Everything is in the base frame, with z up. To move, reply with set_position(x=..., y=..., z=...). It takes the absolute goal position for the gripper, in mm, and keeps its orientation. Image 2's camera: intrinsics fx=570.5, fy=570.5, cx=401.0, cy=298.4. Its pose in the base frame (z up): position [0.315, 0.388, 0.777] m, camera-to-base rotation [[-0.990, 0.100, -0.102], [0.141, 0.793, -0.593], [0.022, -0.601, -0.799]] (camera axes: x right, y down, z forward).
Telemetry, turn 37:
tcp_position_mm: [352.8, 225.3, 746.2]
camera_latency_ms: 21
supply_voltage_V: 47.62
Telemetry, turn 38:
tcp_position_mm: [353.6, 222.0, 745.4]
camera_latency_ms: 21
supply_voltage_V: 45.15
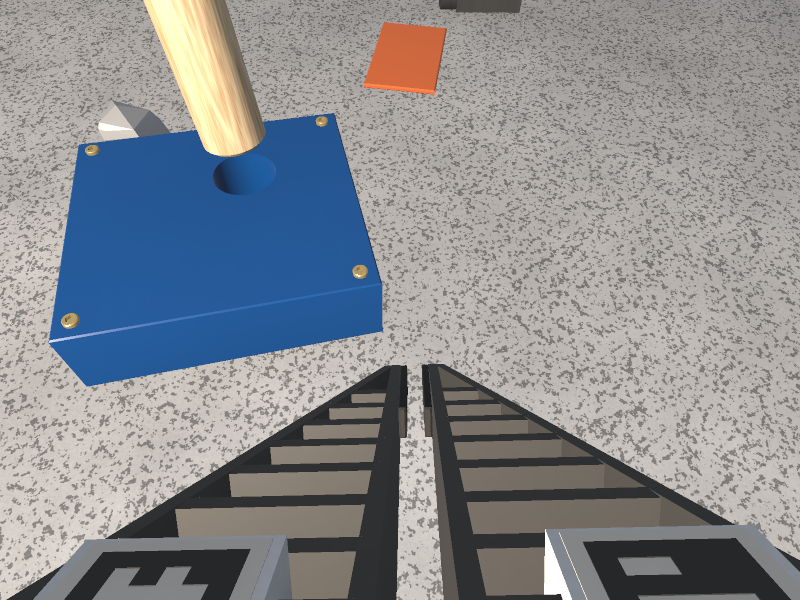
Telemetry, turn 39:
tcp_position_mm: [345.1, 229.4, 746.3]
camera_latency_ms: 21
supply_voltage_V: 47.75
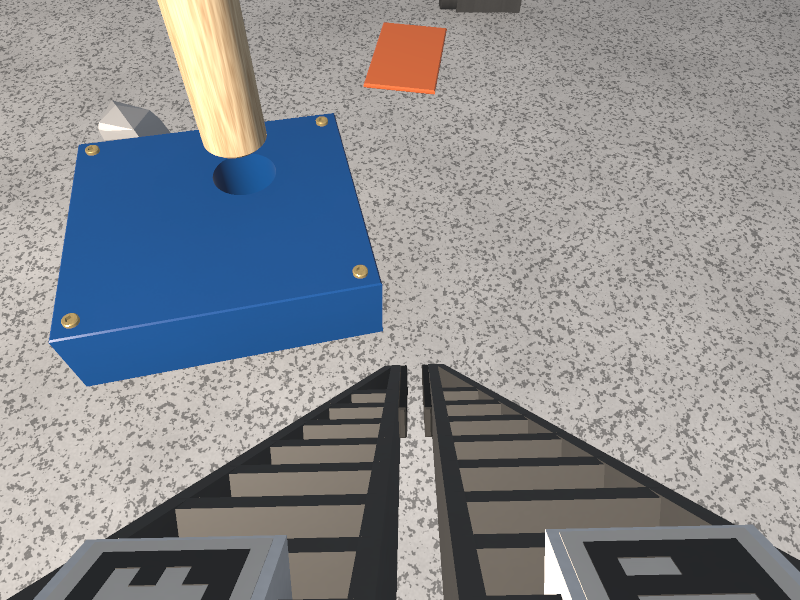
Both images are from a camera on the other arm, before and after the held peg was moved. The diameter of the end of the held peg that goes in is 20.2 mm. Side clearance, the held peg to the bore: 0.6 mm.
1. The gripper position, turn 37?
[352.8, 225.3, 746.2]
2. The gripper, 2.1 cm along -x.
set_position(x=324.1, y=229.4, z=746.3)
